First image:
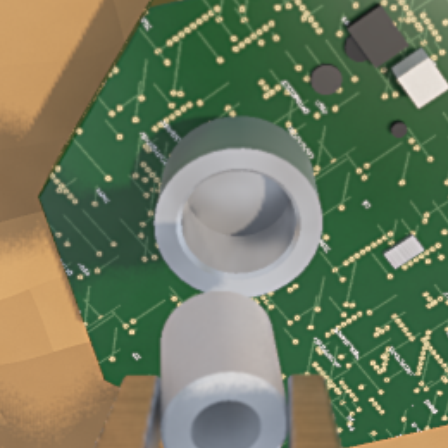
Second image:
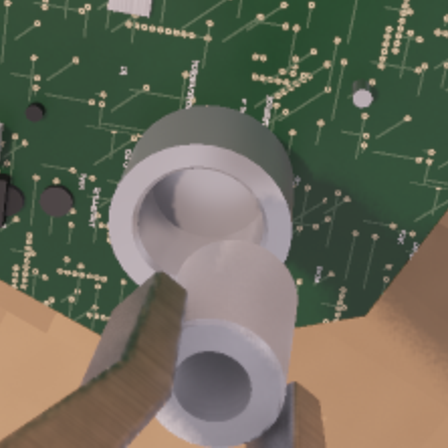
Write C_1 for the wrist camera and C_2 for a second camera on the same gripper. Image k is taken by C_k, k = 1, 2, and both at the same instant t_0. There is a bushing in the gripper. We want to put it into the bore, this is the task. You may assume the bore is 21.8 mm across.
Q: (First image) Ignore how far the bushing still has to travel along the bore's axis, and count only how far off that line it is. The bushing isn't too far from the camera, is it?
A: Yes, it is.
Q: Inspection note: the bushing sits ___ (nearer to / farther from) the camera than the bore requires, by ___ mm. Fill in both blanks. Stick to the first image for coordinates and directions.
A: Farther from, 7.9 mm
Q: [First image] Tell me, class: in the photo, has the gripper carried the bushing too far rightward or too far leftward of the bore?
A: It has carried it too far leftward.
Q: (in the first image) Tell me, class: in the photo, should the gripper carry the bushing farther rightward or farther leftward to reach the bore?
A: It should carry it farther rightward.
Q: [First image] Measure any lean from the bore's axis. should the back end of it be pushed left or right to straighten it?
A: left
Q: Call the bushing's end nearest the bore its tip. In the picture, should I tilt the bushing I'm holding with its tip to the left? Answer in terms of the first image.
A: No
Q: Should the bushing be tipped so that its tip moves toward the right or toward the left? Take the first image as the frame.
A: Its tip should move toward the right.
